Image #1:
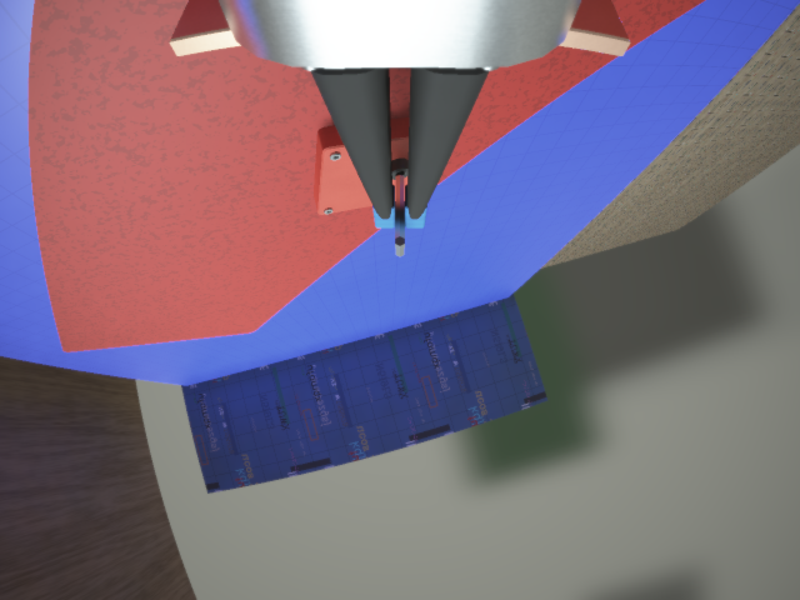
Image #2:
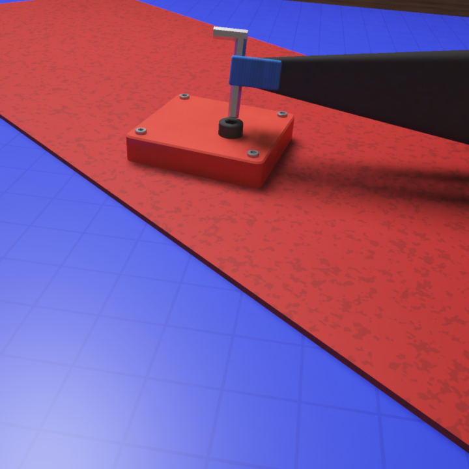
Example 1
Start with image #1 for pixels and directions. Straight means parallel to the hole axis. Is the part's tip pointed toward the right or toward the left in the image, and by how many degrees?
Toward the right, 16°
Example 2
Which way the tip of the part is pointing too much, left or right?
It points too much to the right.
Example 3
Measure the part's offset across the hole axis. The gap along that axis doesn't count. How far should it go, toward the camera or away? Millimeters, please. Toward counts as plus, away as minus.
-0.8 mm
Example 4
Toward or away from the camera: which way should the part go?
Away from the camera
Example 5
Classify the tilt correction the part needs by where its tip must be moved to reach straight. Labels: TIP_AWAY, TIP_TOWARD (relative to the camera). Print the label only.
TIP_TOWARD
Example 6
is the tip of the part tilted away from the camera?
yes
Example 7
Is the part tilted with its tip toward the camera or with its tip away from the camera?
It's tilted 4° with its tip away from the camera.
